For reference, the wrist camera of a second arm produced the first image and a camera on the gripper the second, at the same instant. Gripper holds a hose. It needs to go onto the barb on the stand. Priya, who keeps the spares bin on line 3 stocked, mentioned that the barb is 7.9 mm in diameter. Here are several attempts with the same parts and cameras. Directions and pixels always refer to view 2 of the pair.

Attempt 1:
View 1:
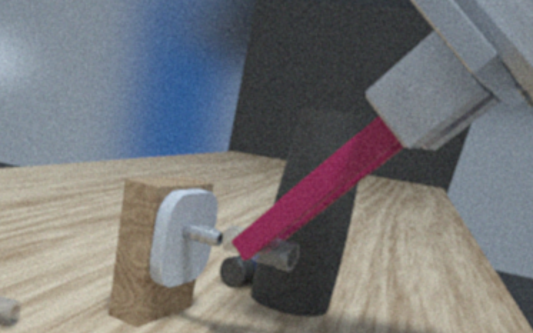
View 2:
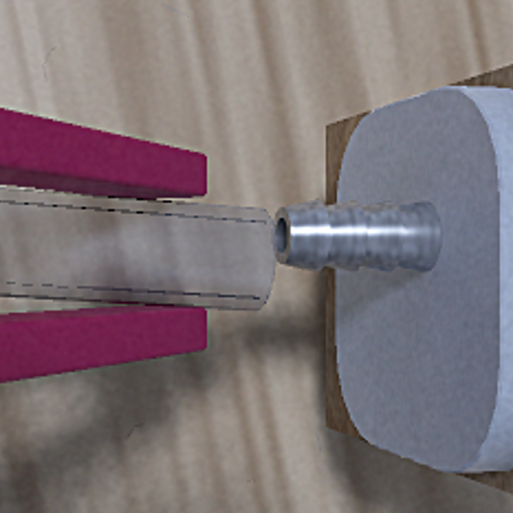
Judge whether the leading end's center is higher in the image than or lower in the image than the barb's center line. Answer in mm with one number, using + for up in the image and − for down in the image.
-3
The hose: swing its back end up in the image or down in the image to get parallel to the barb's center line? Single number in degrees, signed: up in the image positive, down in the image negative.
-4
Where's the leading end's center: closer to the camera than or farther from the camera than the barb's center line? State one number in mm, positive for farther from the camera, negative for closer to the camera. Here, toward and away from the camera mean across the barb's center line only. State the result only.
-1

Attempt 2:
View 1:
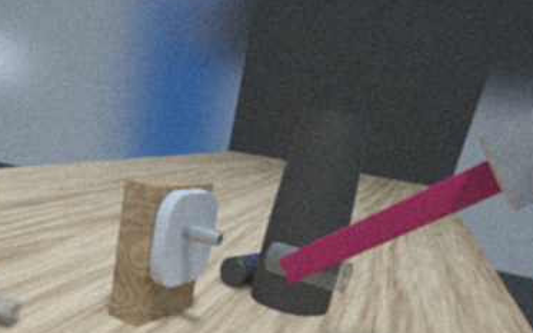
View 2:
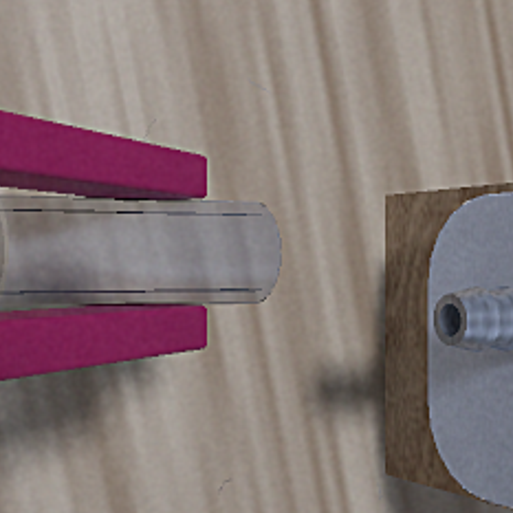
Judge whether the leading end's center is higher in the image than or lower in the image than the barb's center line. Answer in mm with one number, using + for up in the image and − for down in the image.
8
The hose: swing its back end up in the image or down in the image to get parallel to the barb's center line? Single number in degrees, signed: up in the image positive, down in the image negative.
0
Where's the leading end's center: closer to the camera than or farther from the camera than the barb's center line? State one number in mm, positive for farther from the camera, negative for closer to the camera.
-2

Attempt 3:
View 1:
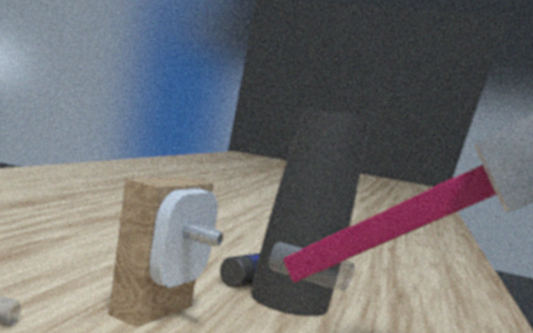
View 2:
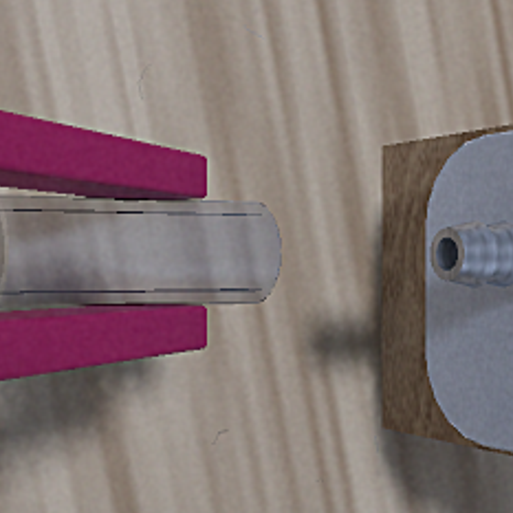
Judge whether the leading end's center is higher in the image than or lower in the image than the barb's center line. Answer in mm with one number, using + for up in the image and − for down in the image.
0
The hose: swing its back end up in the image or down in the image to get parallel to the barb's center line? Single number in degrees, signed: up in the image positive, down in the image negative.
0
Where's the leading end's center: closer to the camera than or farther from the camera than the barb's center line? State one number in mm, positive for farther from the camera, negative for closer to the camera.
0
